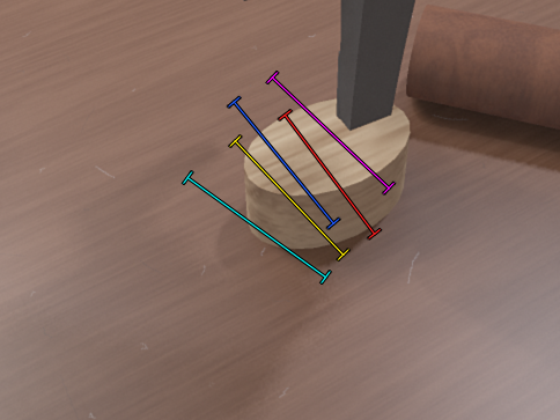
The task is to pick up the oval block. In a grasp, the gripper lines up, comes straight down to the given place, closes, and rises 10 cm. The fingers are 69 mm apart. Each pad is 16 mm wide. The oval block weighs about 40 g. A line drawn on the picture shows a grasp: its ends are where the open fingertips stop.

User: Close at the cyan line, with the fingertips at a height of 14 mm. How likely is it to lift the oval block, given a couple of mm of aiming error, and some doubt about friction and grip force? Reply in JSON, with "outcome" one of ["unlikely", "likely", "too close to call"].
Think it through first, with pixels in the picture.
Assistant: Open fingertips: (187, 177) and (325, 277)
Way in: clear.
The fingers overlap it by 16 mm from their tips.
They only catch its edge, so the first finger pushes it aside.
Answer: {"outcome": "unlikely"}
